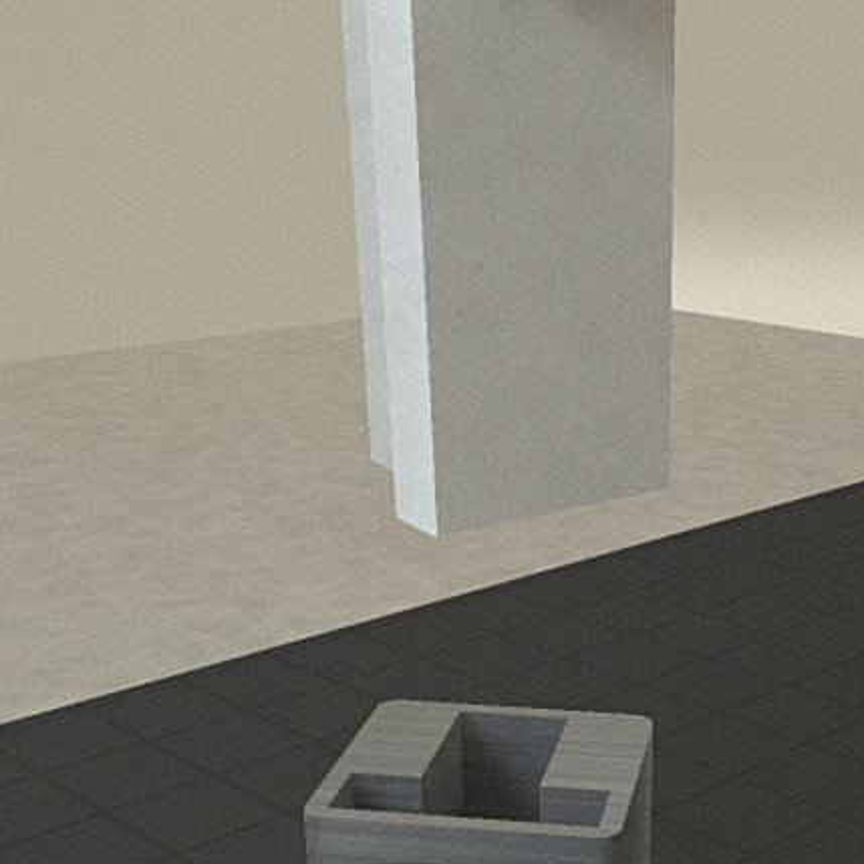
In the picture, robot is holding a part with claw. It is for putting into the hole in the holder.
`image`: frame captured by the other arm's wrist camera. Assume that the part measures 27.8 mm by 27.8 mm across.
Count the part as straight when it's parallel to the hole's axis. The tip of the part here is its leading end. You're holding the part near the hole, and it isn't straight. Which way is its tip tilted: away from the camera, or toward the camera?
away

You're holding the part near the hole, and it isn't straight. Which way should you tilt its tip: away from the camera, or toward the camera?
toward
